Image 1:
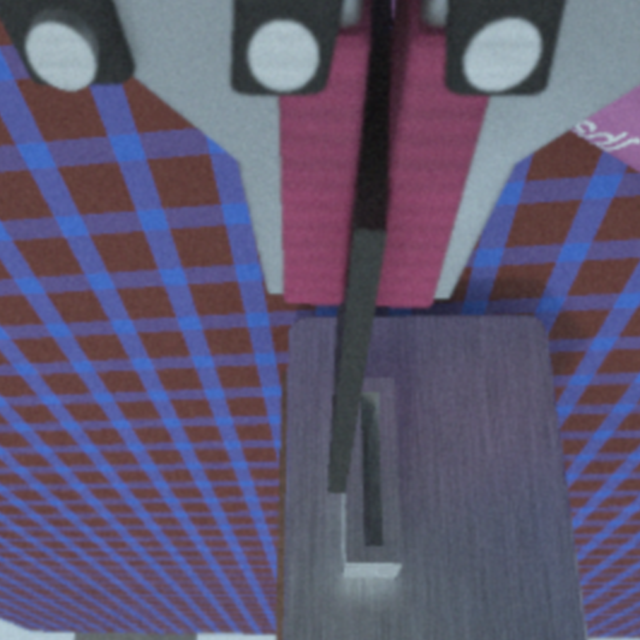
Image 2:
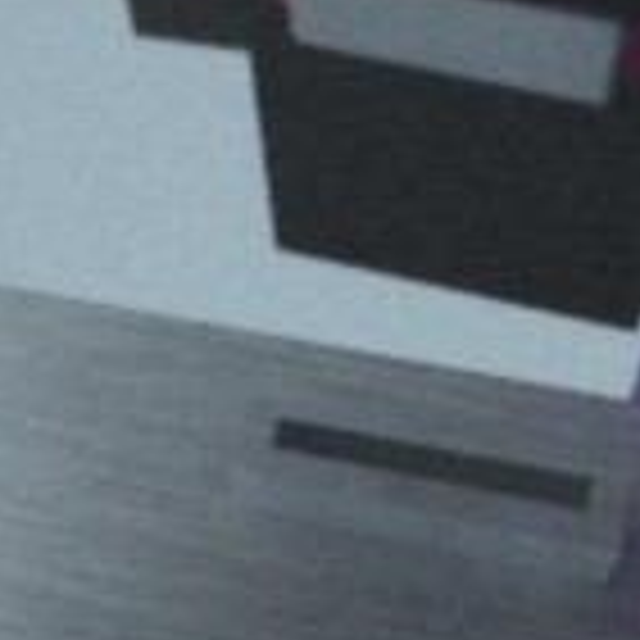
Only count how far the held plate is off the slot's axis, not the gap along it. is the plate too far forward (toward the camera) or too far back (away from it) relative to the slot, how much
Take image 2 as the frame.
too far back, 7 mm
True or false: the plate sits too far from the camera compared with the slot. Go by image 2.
True
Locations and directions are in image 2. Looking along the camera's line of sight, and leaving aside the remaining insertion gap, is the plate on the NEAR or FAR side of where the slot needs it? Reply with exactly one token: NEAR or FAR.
FAR
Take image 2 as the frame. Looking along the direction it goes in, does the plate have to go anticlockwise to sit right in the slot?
Yes
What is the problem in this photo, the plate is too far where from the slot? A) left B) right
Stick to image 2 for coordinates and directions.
B
